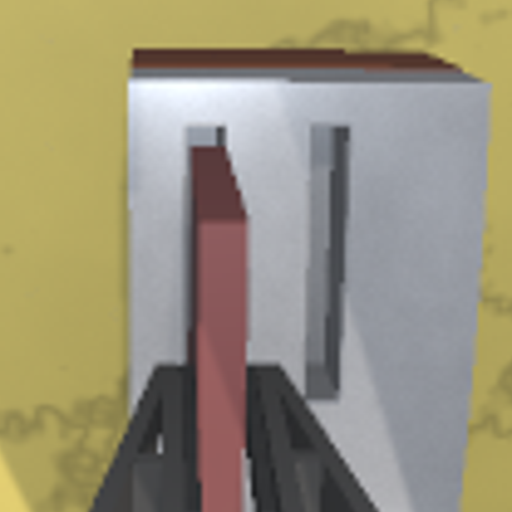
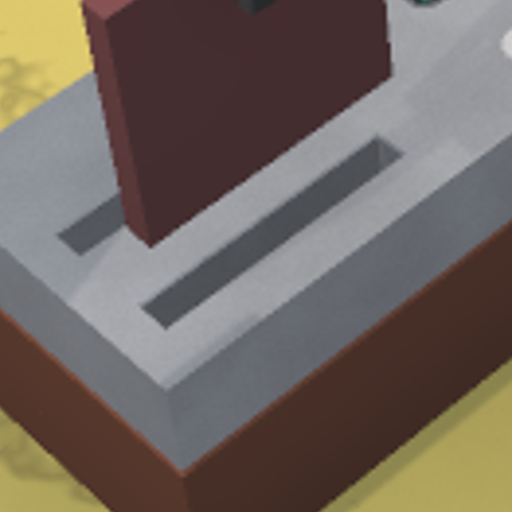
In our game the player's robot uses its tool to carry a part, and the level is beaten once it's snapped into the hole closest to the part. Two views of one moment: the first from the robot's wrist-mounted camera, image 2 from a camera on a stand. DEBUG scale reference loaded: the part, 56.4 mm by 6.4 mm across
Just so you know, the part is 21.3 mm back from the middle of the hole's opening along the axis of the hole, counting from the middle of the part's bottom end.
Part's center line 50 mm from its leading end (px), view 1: [219, 407]
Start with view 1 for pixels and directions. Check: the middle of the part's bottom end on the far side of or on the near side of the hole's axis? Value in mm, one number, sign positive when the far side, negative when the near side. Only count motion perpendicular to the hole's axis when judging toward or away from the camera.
-0.2
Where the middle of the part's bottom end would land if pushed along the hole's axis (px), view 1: [202, 268]
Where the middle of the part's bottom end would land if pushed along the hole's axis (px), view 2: [274, 229]
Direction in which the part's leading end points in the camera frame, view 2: [0.03, 0.72, 0.69]
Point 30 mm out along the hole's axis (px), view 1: [209, 316]
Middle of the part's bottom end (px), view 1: [206, 301]
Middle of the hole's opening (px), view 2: [274, 228]
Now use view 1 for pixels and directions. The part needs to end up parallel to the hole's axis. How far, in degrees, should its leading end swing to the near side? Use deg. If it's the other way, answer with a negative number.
0.1
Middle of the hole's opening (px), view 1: [203, 269]
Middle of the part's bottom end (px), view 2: [263, 151]
